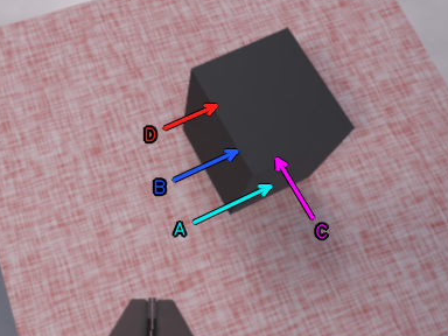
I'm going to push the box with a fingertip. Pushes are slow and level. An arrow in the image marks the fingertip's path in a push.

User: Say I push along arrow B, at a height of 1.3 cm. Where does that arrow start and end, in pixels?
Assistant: From (174, 179) to (236, 151)

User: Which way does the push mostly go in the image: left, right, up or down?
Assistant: right

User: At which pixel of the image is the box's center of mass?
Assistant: (256, 128)

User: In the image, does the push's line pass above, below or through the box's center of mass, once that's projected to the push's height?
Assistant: Through it

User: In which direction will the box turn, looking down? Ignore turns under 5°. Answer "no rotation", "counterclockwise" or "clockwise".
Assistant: no rotation
